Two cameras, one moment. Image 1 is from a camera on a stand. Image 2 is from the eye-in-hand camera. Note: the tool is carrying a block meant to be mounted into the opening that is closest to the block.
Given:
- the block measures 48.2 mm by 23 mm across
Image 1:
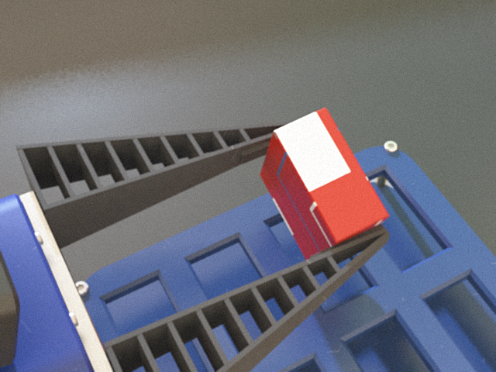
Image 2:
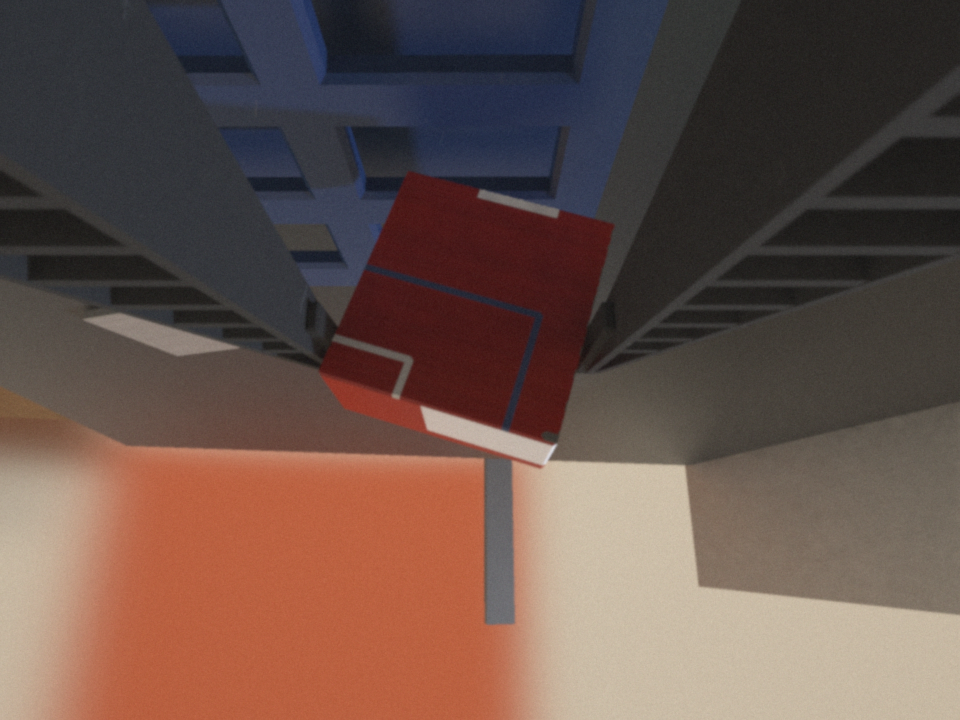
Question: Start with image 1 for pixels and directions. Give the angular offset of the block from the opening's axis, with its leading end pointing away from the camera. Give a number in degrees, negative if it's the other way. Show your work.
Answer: Leading end at (307, 210)
50 mm back along its center line: (329, 174)
If it were straight, that would be at (316, 140)
The difference has a component of 28.3 px nearer to the camera
At about 2.09 px/mm, that's 28.3 / 2.09 = 13.5 mm
Its tail end leans asin(13.5 / 50) = 16° that way, so its leading end points further from the camera
=> 16
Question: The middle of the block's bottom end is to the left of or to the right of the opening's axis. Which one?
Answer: Left
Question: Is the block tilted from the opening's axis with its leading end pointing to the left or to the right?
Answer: Left
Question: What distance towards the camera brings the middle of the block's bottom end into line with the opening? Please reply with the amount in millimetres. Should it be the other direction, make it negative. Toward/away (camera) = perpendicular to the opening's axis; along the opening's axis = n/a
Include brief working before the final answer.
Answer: Image 1: leading end at (307, 210), opening at (319, 252)
Image 2: leading end at (507, 225), opening at (455, 166)
Let g be the gap along the axis, d the offset away from image 1's camera, and s the offset to the right in image 1
s ≈ -8.0 mm
In image 1 it looks 17.1 mm out along the axis: 0.5 g + 0.87 d + 0.02 s = 17.1
In image 2 it looks 13.2 mm out along the axis: 0.8 g + 0.35 d + 0.49 s = 13.2
Solving: g = 17.0 mm, d = 10.1 mm
=> 10.1
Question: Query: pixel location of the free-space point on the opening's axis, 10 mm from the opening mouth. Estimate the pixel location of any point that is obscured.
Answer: (321, 241)
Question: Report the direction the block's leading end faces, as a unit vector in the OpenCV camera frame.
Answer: [-0.09, 0.31, 0.95]
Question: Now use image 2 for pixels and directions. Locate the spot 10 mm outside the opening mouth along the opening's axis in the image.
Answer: (454, 200)
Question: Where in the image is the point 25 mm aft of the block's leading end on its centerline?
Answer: (476, 313)
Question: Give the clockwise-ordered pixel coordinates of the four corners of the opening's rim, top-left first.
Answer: (342, 131), (562, 130), (549, 196), (364, 196)
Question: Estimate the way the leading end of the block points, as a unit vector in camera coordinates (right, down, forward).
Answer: [0.30, -0.88, 0.36]
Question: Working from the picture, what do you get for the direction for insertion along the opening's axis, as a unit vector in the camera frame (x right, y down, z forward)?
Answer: [0.00, -0.95, 0.31]
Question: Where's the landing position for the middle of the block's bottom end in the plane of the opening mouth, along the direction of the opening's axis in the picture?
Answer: (506, 166)
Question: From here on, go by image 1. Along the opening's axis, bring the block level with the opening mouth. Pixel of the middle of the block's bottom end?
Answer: (305, 230)
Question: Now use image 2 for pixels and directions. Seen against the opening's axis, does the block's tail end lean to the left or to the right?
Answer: Left
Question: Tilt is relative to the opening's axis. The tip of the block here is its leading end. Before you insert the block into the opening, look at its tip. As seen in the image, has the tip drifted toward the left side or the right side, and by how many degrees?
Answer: The right side, 17 degrees
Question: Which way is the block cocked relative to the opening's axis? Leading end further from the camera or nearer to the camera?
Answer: Further
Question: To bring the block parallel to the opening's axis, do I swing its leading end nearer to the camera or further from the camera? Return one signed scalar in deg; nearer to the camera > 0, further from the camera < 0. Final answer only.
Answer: 4
